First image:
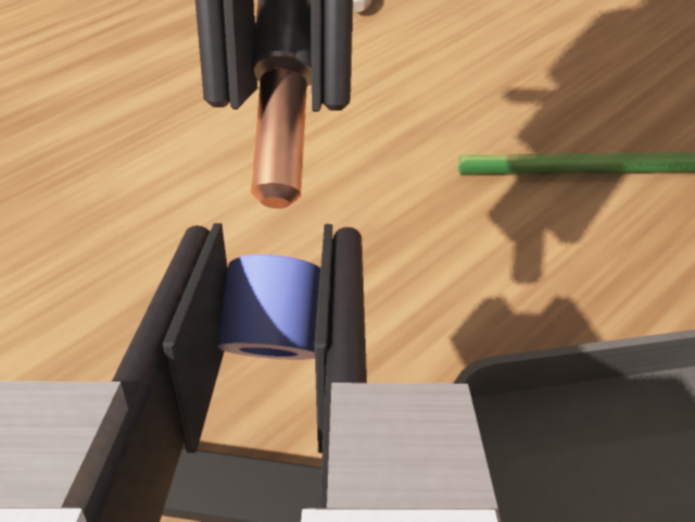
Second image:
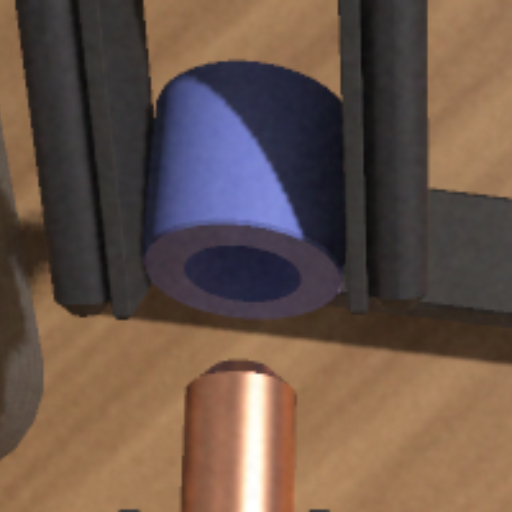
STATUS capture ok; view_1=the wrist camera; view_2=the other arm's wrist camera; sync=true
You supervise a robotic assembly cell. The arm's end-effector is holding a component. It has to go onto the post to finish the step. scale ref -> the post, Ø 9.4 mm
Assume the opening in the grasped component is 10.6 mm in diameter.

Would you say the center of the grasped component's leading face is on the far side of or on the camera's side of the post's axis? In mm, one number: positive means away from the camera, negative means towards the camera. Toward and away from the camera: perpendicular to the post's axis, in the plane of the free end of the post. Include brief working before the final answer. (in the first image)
The first image: leading end at [277, 269], post at [275, 203]
The second image: leading end at [243, 274], post at [241, 373]
Let g be the gap along the axis, d the offset away from the first image's camera, and s the offset to the right in the first image
s ≈ 1.3 mm
In the first image it looks 12.3 mm out along the axis: 0.93 g + 0.38 d = 12.3
In the second image it looks 8.8 mm out along the axis: 0.91 g - 0.39 d - 0.11 s = 8.8
Solving: g = 11.6 mm, d = 4.1 mm
So: +4.1
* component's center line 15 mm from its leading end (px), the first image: [268, 349]
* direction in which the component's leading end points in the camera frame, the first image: [0.07, -0.95, 0.30]
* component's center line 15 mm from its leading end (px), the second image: [254, 128]
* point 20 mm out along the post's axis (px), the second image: [248, 164]
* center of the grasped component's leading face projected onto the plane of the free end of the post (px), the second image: [239, 393]
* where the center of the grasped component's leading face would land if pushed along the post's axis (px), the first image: [281, 211]
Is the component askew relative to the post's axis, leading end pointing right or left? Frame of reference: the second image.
left
